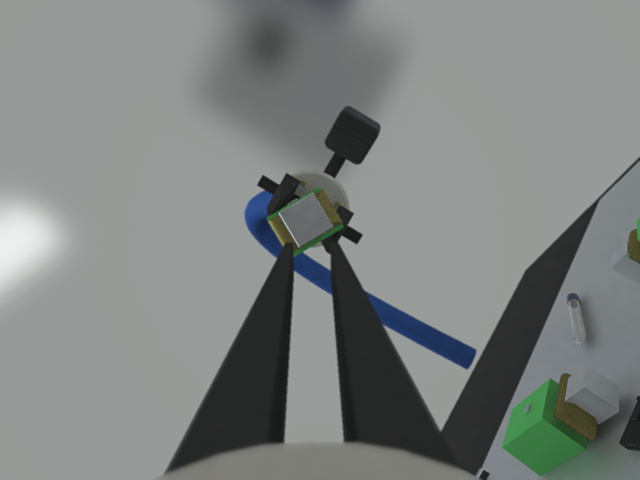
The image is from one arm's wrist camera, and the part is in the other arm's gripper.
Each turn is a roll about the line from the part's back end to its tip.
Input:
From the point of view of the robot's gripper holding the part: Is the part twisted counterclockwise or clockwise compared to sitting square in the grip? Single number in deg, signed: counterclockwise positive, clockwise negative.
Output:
29

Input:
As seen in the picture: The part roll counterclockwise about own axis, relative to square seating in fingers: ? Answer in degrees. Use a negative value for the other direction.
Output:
-29

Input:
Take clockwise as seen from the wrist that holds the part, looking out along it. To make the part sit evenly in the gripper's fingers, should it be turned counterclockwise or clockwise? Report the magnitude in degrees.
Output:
Clockwise, 29 degrees

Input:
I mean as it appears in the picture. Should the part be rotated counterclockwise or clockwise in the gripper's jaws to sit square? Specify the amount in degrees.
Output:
Counterclockwise, 29 degrees
